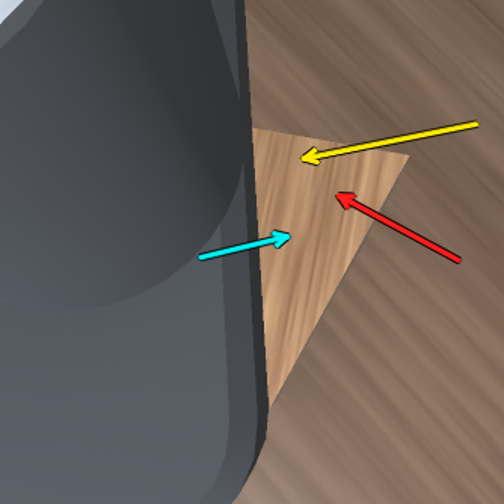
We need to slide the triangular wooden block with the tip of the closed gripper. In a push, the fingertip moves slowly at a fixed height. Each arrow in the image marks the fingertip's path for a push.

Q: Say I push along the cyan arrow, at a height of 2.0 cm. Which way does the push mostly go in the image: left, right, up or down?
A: right

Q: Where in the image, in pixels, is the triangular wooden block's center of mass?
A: (306, 233)

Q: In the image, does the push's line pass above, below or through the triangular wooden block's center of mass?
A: Through it

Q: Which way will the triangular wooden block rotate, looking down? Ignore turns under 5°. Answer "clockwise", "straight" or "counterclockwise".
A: straight
